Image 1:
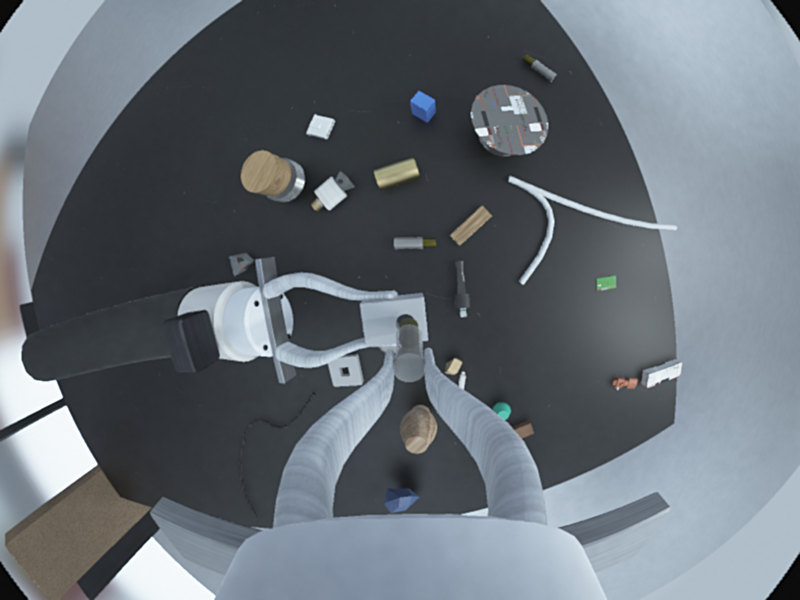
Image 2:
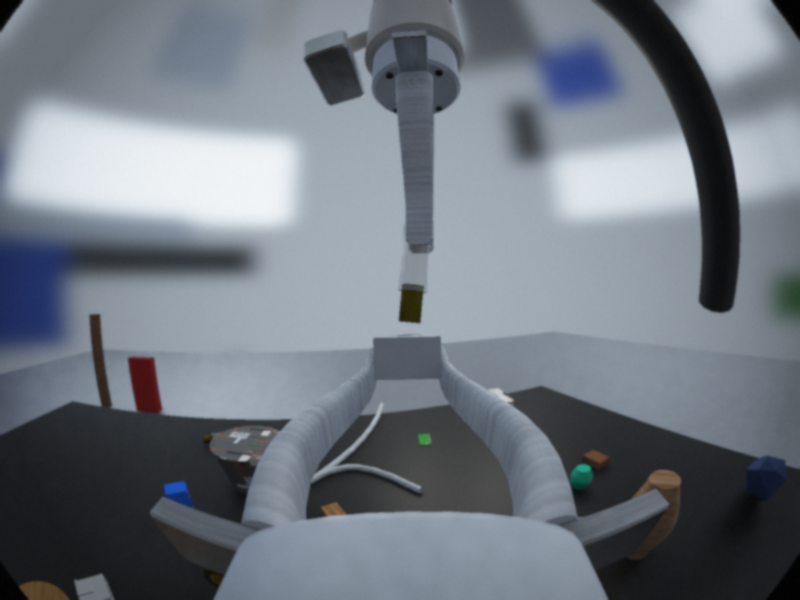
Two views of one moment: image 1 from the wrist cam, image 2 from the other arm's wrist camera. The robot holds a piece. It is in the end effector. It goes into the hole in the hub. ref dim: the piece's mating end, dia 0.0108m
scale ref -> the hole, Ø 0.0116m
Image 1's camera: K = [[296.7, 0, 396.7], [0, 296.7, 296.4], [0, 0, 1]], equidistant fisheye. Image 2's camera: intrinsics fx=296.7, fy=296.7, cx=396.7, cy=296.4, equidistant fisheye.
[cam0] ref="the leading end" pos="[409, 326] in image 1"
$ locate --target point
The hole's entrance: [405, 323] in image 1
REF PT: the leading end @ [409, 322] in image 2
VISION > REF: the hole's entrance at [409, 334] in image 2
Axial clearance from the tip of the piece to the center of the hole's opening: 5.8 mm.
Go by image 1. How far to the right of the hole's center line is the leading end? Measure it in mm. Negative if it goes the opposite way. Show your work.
Leading end at [409, 326], hole at [405, 323]
Gap along the axis ≈ 5.8 mm
Pushed straight in, it lands at [408, 323]
Its miss has a component of 3.4 px right
Scale that way ≈ 1.71 px/mm
Offset = 3.4 / 1.71 = 2.0 mm
Answer: 2.0
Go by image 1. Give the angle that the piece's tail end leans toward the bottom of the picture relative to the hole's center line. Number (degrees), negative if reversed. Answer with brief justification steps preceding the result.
Leading end at [409, 326]
30 mm back along its center line: [409, 349]
If it were straight, that would be at [409, 342]
The difference has a component of 6.9 px toward the bottom of the picture
At about 2.0 px/mm, that's 6.9 / 2.0 = 3.4 mm
Its tail end leans asin(3.4 / 30) = 7° that way, so its leading end points toward the top of the picture
Answer: 7
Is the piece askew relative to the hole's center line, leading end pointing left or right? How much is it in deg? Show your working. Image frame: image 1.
Leading end at [409, 326]
30 mm back along its center line: [409, 349]
If it were straight, that would be at [409, 342]
The difference has a component of 0.1 px left
At about 2.13 px/mm, that's 0.1 / 2.13 = 0.0 mm
Its tail end leans asin(0.0 / 30) = 0° that way
Answer: 0°
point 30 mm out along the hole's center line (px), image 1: [405, 339]
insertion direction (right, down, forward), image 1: [0.03, -0.17, 0.99]
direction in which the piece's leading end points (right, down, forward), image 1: [0.03, -0.28, 0.96]
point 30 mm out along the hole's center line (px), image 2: [407, 271]
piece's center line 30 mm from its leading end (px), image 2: [414, 261]
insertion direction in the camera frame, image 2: [0.02, 1.00, -0.10]
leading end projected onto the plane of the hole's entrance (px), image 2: [409, 334]
